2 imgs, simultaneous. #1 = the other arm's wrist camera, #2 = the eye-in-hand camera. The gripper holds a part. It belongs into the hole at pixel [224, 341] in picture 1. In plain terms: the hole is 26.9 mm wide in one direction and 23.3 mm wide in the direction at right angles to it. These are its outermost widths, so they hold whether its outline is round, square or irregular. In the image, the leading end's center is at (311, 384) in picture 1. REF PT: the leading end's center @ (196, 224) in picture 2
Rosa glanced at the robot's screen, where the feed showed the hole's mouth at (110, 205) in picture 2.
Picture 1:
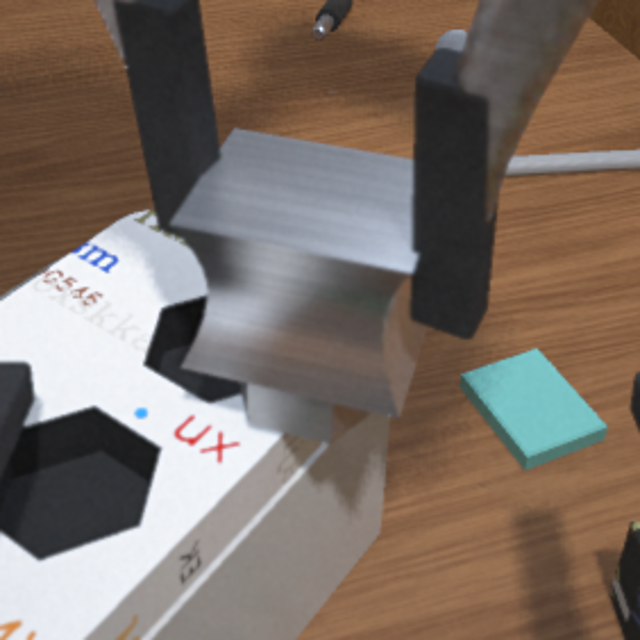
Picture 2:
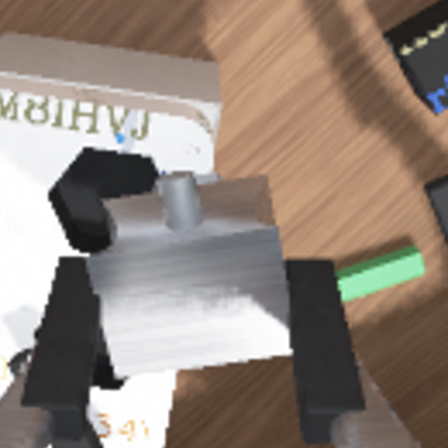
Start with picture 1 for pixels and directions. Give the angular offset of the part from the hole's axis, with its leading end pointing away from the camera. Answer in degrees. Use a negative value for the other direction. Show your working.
If it were straight, the part would be seen about 44° from end-on
It's seen about 44° from end-on
Its tail end leans 44 - 44 = 0°
=> 0

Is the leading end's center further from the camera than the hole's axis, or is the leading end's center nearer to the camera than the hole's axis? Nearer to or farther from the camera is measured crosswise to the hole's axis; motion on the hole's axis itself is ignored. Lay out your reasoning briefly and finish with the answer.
Picture 1: leading end at (311, 384), hole at (224, 341)
Picture 2: leading end at (196, 224), hole at (110, 205)
Let g be the gap along the axis, d the offset away from picture 1's camera, and s the offset to the right in picture 1
s ≈ 13.4 mm
In picture 1 it looks -7.0 mm out along the axis: 0.72 g + 0.69 d - 0.04 s = -7.0
In picture 2 it looks -0.8 mm out along the axis: 0.38 g - 0.65 d - 0.66 s = -0.8
Solving: g = 1.8 mm, d = -11.3 mm
=> Nearer

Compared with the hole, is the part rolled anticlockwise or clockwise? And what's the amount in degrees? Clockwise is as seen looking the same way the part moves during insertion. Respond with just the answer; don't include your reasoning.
19° anticlockwise

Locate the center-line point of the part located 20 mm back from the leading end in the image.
(313, 281)

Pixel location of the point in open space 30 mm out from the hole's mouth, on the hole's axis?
(217, 187)

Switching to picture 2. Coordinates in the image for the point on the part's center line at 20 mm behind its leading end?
(194, 267)

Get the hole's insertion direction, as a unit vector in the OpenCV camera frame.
[0.03, -0.26, 0.96]

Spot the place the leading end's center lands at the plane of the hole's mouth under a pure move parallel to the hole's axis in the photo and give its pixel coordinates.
(196, 220)

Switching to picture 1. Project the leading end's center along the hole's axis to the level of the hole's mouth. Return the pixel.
(311, 392)

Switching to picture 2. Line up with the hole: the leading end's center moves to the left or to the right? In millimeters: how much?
17.5 mm left
